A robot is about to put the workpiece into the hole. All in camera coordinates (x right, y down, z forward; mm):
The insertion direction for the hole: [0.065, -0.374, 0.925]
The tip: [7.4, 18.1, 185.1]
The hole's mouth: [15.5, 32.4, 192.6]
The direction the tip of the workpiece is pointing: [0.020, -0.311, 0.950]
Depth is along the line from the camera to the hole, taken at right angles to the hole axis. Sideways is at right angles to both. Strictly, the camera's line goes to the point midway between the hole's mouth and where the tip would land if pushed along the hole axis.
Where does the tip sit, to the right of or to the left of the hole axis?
Left

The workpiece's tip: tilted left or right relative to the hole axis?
Left

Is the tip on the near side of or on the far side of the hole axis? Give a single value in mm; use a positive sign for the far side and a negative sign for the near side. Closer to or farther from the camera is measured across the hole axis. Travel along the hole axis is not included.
-16.1

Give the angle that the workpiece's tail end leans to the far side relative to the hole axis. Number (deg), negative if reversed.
-4
